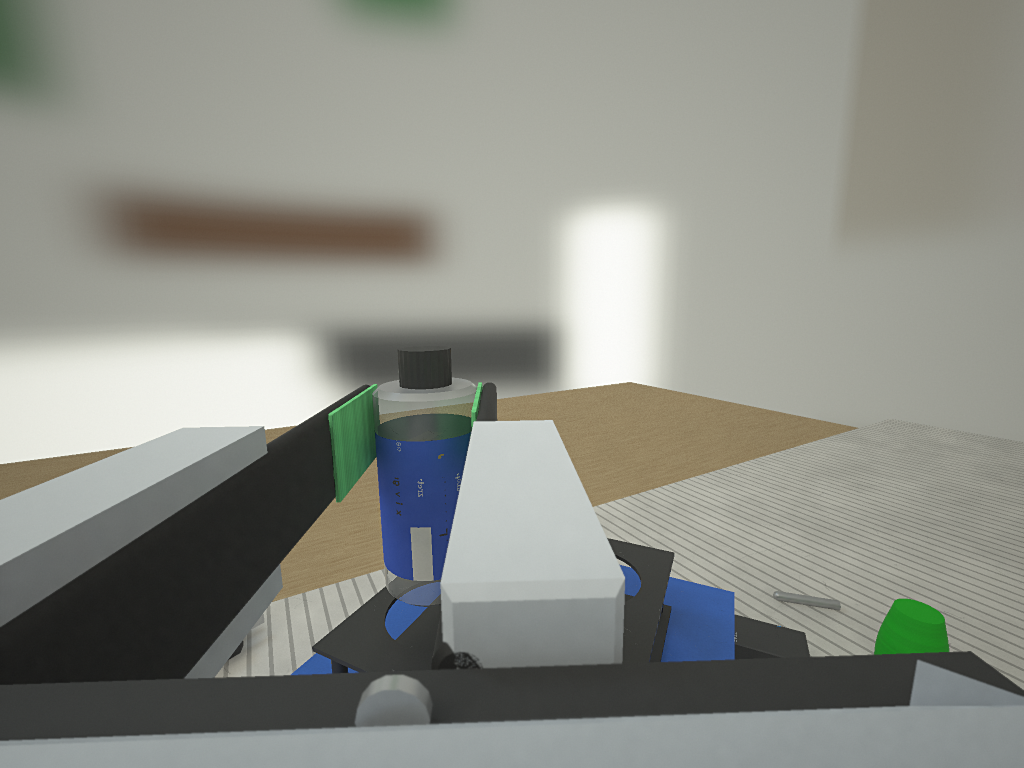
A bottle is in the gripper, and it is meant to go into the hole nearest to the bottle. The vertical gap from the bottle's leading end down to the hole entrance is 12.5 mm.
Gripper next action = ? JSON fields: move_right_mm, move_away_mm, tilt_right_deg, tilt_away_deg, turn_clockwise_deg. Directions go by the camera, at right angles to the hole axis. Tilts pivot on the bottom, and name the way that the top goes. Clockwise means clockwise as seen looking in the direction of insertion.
{"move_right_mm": 1.2, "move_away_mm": -0.4, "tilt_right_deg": 0, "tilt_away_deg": 0, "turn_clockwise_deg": 0}

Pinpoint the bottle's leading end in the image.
[435, 578]

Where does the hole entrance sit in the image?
[440, 609]

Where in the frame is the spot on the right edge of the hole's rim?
[493, 602]

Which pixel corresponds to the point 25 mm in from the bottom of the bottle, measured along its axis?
[432, 514]

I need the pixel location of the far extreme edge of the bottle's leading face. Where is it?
[434, 555]

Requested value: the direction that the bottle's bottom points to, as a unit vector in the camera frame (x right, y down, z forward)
[0.01, 0.98, 0.18]

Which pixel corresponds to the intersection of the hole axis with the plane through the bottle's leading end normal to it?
[438, 578]

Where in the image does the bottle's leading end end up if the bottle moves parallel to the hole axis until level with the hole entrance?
[436, 609]
